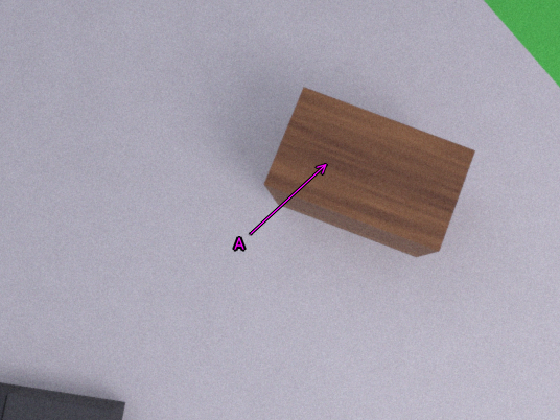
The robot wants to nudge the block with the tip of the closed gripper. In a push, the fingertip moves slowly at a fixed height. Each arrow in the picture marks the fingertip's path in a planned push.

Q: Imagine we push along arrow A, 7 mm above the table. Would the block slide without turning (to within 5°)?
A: No
